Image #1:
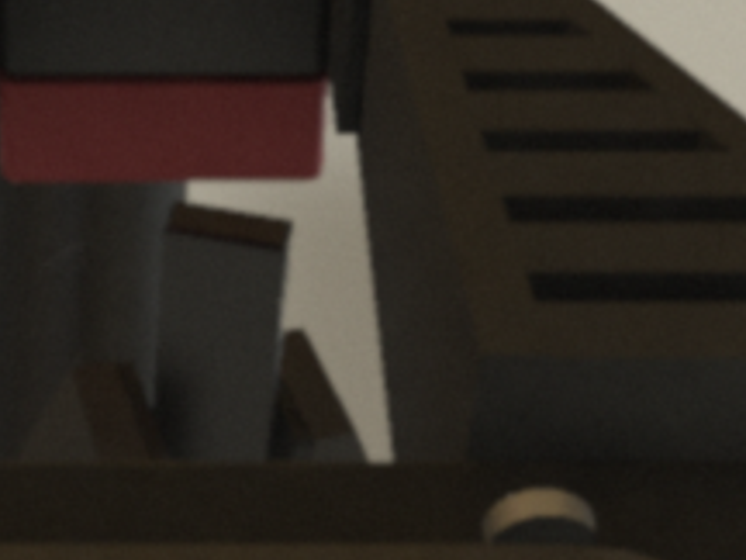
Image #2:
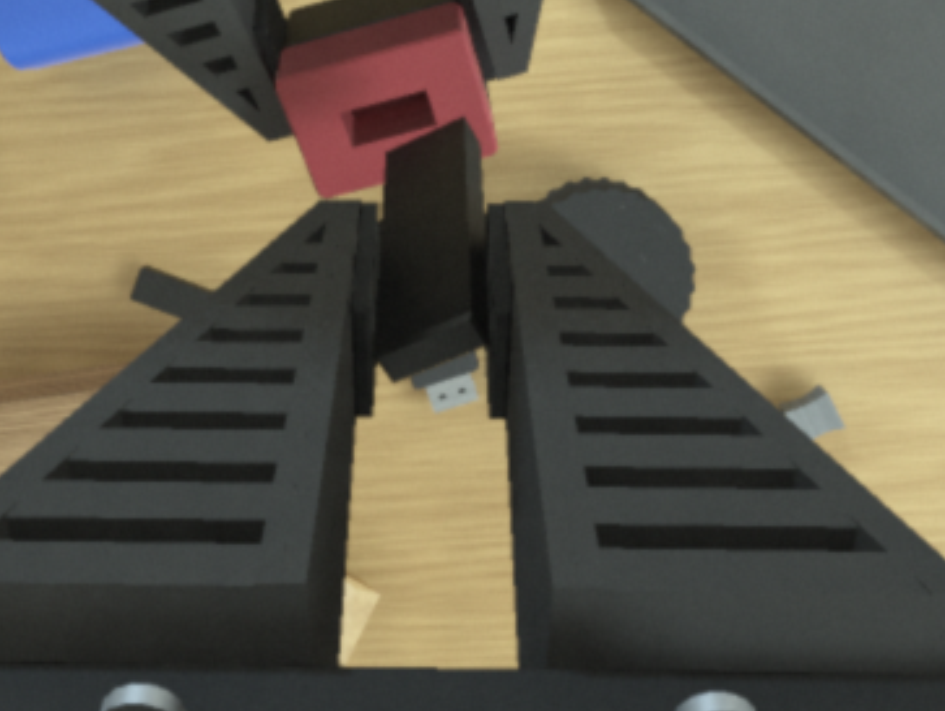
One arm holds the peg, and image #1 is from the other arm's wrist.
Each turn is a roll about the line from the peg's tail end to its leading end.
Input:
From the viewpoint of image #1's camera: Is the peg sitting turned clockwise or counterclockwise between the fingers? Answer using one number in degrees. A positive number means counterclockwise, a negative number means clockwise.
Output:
-29

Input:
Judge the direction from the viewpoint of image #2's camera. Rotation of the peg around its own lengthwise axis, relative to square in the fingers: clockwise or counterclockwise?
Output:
counterclockwise

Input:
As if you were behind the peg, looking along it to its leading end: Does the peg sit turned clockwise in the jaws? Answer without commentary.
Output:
no

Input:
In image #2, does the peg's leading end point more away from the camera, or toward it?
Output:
away

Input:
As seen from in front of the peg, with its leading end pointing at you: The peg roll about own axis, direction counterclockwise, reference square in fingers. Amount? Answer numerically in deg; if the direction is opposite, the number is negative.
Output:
-29
